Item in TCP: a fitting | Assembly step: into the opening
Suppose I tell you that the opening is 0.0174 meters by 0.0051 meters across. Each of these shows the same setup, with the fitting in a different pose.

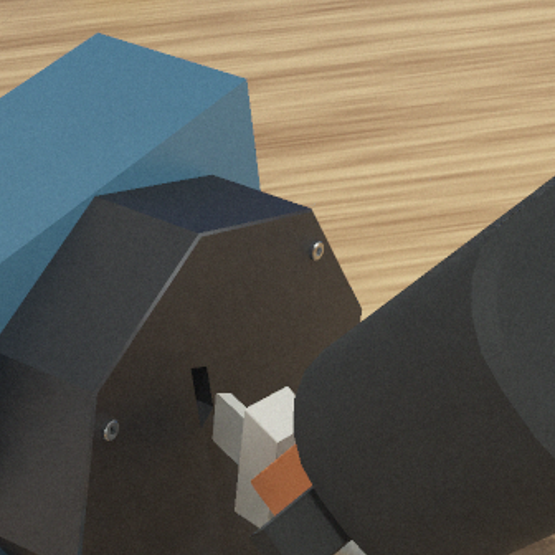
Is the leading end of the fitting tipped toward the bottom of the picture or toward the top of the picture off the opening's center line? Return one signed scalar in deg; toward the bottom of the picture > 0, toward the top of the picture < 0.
-18
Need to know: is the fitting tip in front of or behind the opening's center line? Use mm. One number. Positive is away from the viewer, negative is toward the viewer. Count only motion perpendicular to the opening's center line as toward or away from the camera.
2.0
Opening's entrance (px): (203, 392)

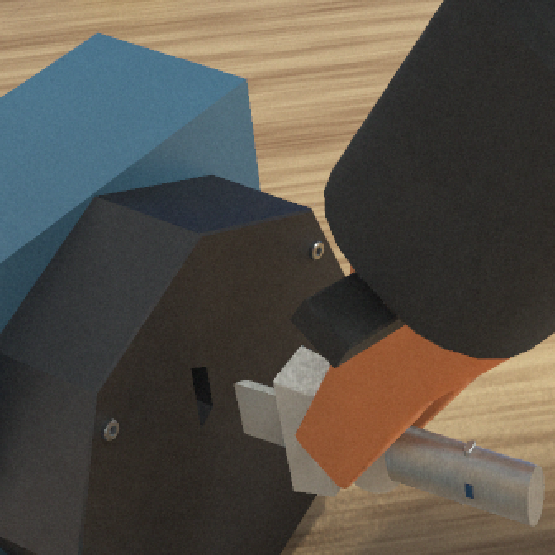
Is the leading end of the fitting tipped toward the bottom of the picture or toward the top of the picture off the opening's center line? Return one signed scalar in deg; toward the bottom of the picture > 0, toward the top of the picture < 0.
4
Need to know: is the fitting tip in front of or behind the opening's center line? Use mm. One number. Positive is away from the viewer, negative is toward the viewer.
-1.6
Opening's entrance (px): (203, 392)

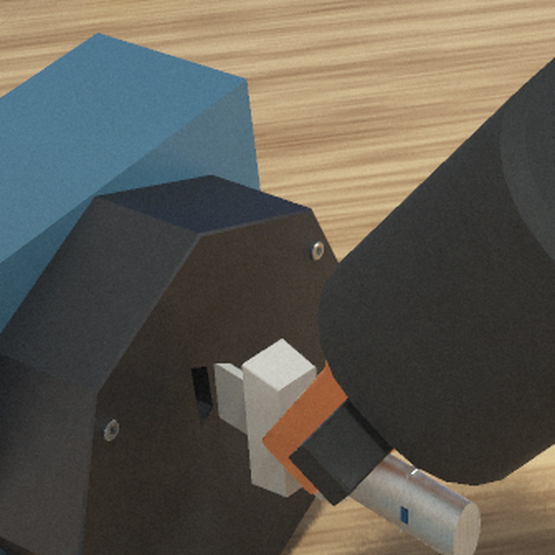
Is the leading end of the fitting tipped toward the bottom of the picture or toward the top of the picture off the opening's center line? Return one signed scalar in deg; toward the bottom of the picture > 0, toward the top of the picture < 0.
-8
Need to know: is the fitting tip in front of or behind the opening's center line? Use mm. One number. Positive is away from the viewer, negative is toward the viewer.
-3.8
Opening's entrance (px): (203, 392)

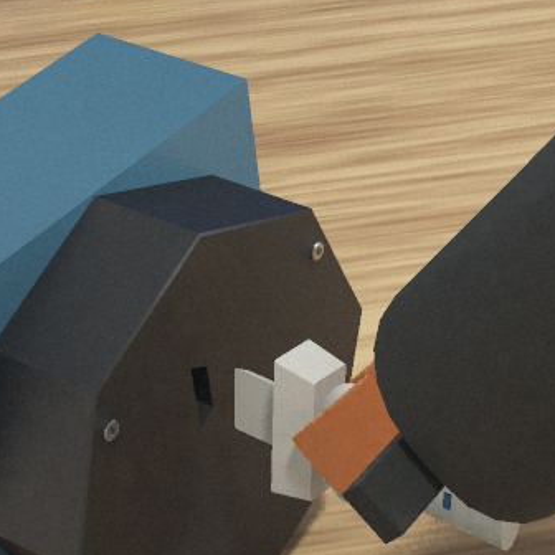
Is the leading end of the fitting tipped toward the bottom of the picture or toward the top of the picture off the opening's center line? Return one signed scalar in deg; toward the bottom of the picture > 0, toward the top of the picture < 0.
-2
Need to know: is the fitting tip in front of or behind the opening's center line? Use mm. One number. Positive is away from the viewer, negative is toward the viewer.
-2.9
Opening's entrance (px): (203, 392)

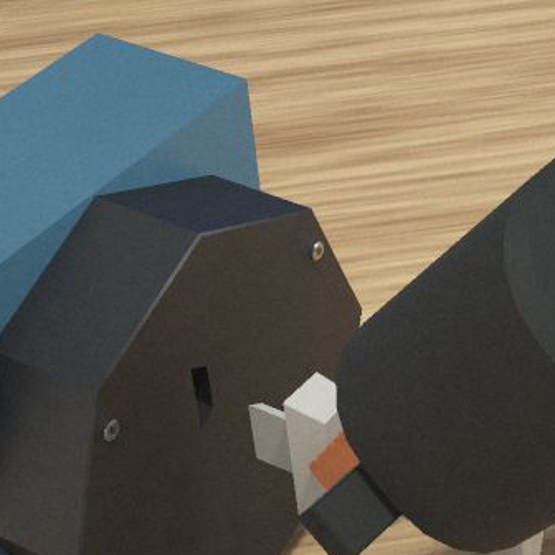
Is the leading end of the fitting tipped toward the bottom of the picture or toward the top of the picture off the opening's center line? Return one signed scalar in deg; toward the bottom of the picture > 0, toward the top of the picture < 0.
0
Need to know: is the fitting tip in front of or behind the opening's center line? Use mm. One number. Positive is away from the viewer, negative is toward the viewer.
1.9
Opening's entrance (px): (203, 392)

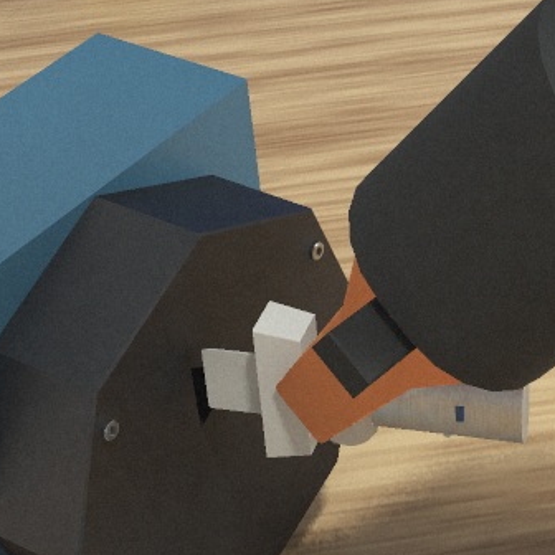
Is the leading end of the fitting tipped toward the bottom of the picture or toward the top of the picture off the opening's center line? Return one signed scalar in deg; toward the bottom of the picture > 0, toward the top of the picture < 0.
14
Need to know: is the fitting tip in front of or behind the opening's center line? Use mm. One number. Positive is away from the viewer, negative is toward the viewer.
-5.4
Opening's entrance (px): (203, 392)
